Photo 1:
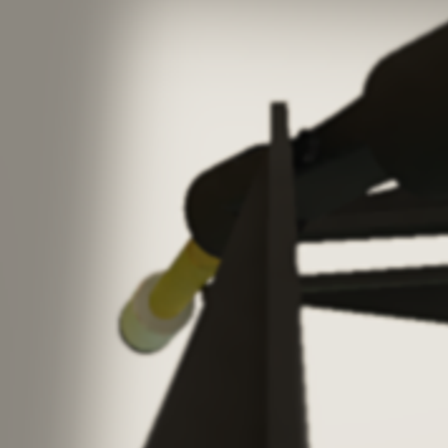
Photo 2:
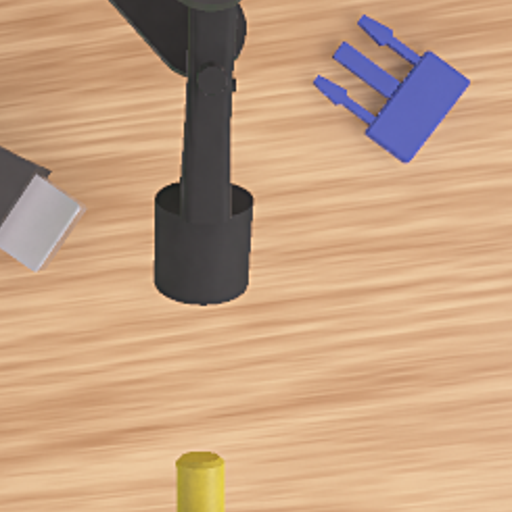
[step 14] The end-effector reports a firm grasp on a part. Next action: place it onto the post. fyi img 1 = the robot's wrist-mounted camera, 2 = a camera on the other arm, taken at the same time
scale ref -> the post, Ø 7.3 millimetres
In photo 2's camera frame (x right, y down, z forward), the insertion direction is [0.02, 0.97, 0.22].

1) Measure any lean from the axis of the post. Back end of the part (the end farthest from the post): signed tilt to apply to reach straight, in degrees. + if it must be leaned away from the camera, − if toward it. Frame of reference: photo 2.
20°
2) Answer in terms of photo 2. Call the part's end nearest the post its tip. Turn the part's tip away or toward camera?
toward
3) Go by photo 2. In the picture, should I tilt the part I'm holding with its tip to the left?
No
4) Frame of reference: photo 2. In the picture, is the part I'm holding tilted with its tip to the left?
Yes
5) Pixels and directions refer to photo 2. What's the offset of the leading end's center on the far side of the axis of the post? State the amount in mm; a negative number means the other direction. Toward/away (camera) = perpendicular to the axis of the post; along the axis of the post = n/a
2
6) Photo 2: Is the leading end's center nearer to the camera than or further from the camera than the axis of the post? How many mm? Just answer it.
further, 2 mm
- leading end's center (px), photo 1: [224, 212]
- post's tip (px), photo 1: [209, 247]
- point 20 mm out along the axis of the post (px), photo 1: [229, 223]
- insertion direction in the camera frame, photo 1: [-0.21, 0.42, 0.88]
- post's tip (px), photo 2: [200, 456]
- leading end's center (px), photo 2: [200, 283]
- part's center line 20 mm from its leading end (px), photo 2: [206, 154]
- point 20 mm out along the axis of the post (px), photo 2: [199, 326]
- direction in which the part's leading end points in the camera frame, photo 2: [0.01, 0.84, 0.54]
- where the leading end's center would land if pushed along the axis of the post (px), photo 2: [202, 453]
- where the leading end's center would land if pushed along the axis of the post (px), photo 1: [199, 245]
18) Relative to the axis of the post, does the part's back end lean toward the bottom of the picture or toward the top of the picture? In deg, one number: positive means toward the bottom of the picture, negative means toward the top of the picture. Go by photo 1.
-2
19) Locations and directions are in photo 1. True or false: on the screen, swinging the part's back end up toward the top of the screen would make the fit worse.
True
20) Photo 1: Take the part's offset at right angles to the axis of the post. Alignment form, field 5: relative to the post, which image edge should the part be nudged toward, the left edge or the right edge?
Right edge
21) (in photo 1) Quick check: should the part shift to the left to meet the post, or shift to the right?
It should shift to the right.
